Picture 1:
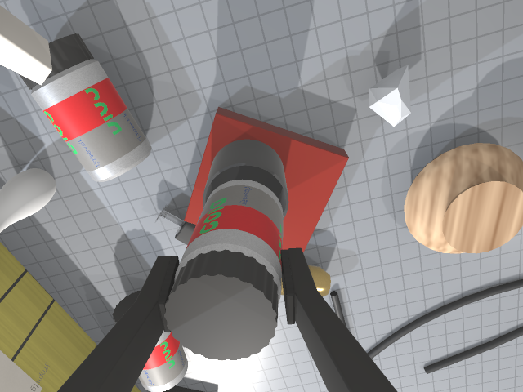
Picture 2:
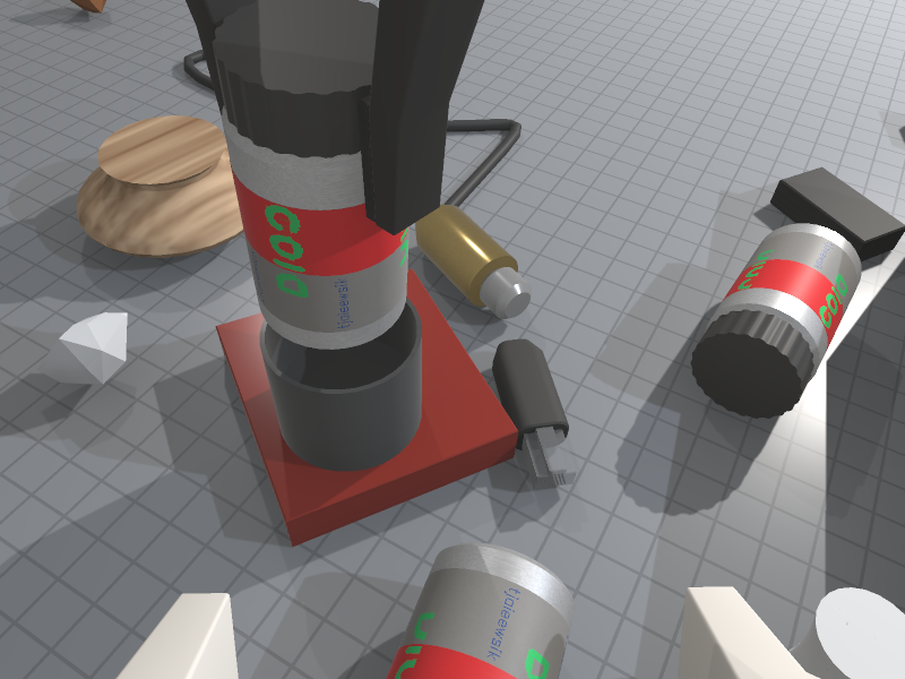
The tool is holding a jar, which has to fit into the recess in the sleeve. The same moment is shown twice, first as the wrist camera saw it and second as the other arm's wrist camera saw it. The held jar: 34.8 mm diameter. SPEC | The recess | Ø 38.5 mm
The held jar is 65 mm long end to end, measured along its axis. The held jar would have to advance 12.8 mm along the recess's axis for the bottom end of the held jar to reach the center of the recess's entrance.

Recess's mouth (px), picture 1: [245, 202]
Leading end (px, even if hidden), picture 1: [244, 213]
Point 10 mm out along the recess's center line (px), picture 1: [245, 213]
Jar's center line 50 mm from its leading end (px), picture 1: [228, 286]
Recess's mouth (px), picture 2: [341, 330]
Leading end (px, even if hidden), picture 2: [333, 297]
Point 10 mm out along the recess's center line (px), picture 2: [338, 302]
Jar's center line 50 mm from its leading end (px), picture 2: [319, 116]
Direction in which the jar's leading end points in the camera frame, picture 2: [-0.08, 0.63, 0.78]
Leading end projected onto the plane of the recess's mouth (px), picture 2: [338, 333]
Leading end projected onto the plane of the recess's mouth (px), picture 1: [245, 200]

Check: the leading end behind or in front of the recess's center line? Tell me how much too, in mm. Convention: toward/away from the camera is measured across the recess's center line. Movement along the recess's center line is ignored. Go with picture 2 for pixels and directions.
In front, 1 mm

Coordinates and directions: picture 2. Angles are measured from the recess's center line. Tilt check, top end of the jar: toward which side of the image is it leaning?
Right

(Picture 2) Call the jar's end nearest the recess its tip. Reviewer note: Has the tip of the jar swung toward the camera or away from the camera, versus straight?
The tip has swung 4.0° away from the camera.

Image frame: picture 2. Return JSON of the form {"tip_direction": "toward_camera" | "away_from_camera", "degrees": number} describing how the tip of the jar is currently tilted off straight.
{"tip_direction": "away_from_camera", "degrees": 4.0}

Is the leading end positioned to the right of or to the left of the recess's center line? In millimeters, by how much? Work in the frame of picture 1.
0 mm
